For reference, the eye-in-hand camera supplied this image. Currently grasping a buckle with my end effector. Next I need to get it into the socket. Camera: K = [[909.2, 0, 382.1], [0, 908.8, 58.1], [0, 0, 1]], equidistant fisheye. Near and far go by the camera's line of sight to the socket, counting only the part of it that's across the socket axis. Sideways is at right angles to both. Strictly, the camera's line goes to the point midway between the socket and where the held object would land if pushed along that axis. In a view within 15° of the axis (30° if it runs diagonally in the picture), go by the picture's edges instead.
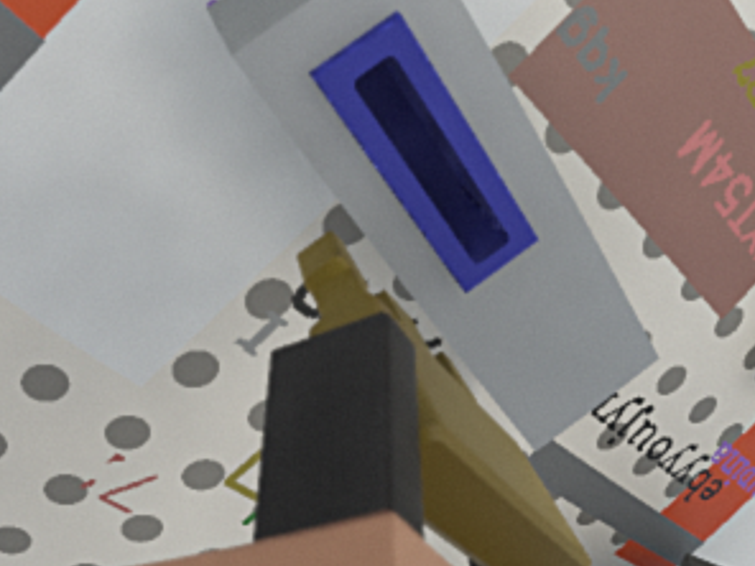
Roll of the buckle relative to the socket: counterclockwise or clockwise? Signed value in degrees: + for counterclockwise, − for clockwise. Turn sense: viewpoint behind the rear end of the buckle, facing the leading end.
3

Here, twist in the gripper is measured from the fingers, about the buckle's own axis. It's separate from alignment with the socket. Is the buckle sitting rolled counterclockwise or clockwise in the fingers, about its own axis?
Counterclockwise

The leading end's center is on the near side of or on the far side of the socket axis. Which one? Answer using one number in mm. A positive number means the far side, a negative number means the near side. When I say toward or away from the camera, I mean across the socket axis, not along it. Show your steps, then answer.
Leading end at [379, 314], socket at [437, 168]
Gap along the axis ≈ 6.0 mm
Pushed straight in, it lands at [365, 290]
Its miss has a component of 58.8 px to the far side
Scale that way ≈ 5.94 px/mm
Offset = 58.8 / 5.94 = 9.9 mm
Answer: 9.9

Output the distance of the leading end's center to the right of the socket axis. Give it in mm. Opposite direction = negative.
-17.6

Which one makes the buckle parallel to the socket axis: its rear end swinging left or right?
Right

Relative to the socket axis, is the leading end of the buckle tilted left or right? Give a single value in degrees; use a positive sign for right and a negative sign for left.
2

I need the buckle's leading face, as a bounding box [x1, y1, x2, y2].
[294, 228, 453, 385]

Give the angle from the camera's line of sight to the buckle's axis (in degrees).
41

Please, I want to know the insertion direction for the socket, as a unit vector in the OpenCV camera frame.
[-0.32, -0.32, 0.89]

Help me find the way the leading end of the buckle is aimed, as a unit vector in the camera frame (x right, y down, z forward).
[-0.30, -0.35, 0.88]

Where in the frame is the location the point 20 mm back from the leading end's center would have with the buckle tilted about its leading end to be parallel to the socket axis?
[434, 407]
